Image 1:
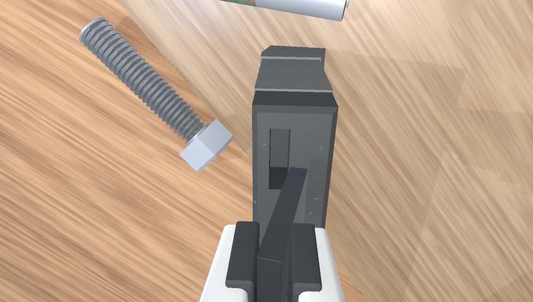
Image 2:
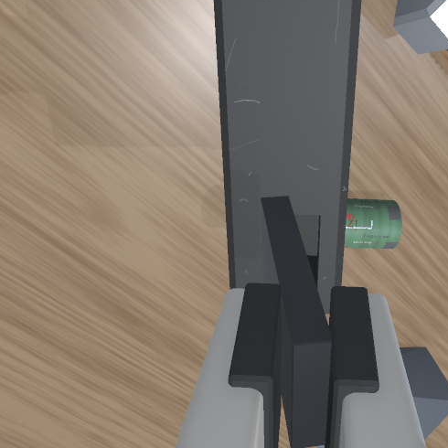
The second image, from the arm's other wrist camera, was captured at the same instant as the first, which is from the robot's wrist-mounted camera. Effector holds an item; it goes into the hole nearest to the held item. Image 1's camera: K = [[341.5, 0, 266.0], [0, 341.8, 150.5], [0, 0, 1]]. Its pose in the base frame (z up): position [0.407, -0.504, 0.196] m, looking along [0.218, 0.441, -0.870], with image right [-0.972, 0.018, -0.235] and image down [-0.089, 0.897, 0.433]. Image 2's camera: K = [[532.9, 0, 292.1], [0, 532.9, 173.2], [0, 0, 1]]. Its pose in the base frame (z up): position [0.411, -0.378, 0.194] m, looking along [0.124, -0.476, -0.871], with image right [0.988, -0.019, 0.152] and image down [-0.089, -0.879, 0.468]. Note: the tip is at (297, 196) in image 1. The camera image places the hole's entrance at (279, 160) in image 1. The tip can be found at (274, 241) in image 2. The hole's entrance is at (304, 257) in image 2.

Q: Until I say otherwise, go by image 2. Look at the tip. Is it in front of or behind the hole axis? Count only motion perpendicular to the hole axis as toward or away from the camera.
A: in front
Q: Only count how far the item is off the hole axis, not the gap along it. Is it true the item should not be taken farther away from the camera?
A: No
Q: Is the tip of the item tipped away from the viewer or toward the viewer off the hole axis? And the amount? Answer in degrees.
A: 1° away
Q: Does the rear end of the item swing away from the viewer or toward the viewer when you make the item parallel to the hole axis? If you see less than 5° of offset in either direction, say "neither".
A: neither
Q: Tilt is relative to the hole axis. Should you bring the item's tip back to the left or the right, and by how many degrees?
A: The right, 12°
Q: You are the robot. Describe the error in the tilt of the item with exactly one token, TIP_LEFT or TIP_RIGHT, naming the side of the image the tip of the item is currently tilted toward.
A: TIP_LEFT
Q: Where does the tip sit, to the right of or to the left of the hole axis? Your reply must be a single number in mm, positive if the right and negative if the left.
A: -6.6
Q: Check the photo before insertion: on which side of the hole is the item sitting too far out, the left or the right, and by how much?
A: The left, 6.6 mm
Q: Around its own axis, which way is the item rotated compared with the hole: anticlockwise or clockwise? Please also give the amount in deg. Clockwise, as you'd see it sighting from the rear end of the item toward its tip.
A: 0°
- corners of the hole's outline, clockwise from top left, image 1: (269, 128), (290, 129), (287, 189), (268, 189)
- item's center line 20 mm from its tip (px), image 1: (285, 237)
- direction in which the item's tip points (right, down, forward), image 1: [0.24, -0.44, 0.86]
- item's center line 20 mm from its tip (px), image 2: (289, 306)
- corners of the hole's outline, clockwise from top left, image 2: (290, 214), (320, 215), (317, 296), (289, 295)
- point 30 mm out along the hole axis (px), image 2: (300, 360)
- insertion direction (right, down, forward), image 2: [0.04, -0.47, 0.88]
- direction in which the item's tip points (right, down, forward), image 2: [-0.16, -0.46, 0.88]
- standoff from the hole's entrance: 7.1 mm
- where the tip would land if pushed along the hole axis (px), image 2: (277, 222)
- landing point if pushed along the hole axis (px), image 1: (296, 184)
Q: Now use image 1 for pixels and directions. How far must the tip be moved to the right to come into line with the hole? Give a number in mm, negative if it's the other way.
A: -5.6
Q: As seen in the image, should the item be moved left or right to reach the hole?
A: Left
